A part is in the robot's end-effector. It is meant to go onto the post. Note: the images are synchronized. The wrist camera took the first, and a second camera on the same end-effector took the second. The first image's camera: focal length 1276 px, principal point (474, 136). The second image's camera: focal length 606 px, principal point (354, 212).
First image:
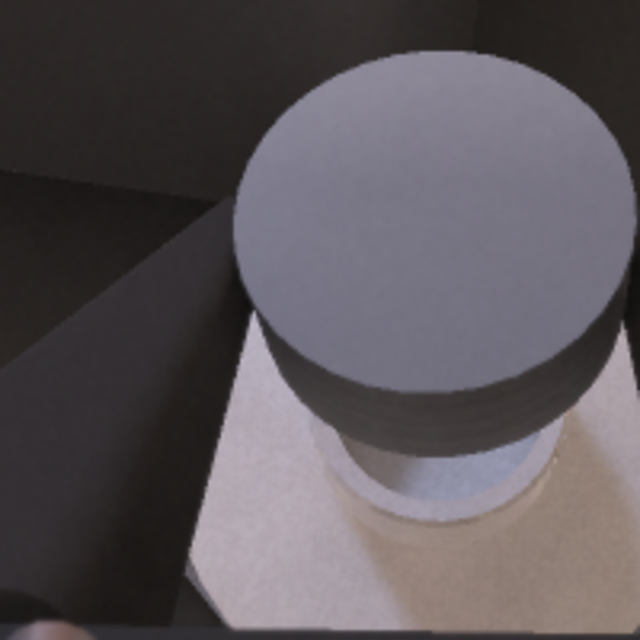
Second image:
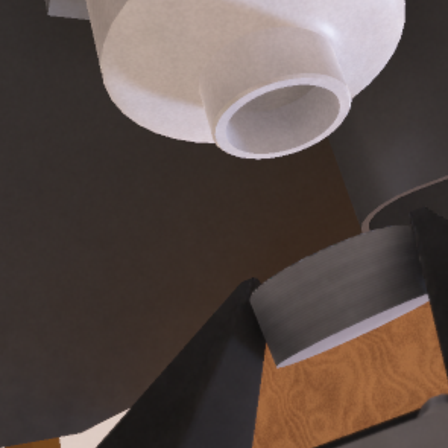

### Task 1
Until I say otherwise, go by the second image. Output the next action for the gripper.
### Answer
Swing the part's rear end 5.3° to the left and 6.2° nearer to the camera, pivoting on its leading end. Then guide it straight on.
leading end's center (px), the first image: (442, 284)
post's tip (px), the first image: (439, 391)
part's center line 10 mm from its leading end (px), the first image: (436, 229)
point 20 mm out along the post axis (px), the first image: (440, 334)
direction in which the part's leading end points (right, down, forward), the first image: [0.03, 0.58, 0.81]
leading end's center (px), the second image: (331, 264)
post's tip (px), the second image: (284, 121)
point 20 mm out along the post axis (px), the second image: (310, 201)
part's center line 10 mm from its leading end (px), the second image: (352, 311)
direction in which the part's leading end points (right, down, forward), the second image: [-0.41, -0.88, 0.24]
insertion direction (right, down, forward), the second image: [-0.32, -0.88, 0.35]
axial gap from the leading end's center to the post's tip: 34 mm
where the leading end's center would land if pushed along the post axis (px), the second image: (283, 122)
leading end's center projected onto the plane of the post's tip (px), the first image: (439, 391)
